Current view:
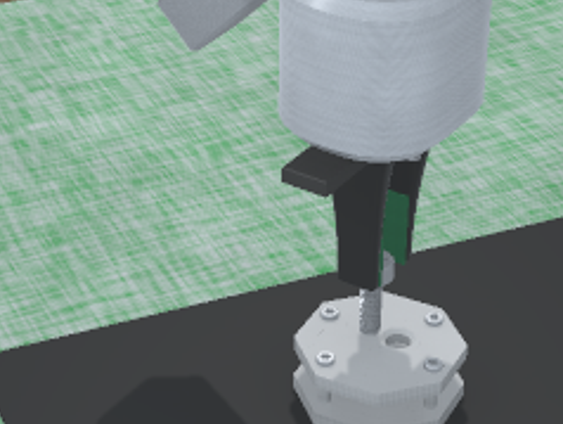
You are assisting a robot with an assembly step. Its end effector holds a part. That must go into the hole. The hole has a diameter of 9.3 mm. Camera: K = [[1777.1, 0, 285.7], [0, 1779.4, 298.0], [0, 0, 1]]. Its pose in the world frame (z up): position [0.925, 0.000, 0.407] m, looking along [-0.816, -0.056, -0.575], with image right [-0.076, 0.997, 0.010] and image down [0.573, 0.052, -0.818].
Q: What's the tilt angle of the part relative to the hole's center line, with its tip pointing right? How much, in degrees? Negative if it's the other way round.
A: 0

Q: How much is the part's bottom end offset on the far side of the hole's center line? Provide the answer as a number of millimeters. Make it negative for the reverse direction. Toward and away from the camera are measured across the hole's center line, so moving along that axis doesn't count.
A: 2

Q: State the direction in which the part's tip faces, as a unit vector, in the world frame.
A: [-0.02, 0.00, -1.00]

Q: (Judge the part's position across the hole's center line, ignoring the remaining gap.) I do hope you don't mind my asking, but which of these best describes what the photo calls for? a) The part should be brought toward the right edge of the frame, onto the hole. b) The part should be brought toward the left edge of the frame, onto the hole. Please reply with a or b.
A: a
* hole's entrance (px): (398,337)
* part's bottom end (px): (369,329)
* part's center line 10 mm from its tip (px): (370,307)
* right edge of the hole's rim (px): (411,338)
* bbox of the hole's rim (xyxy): [385, 330, 411, 345]
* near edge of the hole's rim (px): (398,345)
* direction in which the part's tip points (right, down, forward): [-0.01, 0.81, 0.59]
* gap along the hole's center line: 2 mm
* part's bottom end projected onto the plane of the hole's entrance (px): (369,333)
